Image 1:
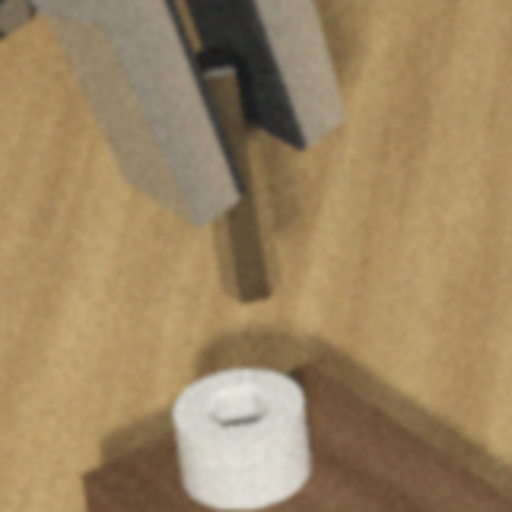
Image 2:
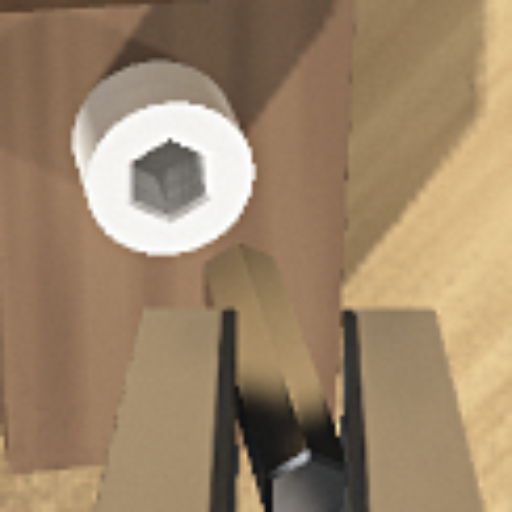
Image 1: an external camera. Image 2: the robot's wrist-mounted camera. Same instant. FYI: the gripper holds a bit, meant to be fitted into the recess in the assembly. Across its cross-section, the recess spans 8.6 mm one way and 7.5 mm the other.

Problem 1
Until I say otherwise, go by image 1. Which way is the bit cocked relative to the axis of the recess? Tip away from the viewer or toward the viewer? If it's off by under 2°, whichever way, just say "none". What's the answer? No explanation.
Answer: none

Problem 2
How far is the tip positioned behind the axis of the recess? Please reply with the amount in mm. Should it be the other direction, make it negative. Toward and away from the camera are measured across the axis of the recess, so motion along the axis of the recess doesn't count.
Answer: 0.4

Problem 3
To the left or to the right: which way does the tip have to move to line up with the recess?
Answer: Left

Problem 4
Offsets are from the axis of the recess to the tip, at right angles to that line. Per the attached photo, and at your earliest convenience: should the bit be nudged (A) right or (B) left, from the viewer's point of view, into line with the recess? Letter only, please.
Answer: B
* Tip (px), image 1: (252, 289)
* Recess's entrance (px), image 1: (238, 406)
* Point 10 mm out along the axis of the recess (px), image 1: (230, 342)
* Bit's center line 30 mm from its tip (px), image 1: (220, 89)
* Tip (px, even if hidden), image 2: (237, 276)
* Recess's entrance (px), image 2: (170, 179)
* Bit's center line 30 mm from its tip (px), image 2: (297, 461)
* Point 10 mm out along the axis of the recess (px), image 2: (188, 226)
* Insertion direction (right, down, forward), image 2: [-0.22, -0.43, 0.88]
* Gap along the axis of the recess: 17.4 mm
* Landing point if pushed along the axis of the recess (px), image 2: (203, 191)
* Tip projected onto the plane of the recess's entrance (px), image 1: (266, 401)

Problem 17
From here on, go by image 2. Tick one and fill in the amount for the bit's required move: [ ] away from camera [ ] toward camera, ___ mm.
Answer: Toward camera, 2.6 mm

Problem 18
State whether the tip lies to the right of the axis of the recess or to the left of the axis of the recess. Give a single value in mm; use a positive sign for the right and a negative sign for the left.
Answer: 2.6
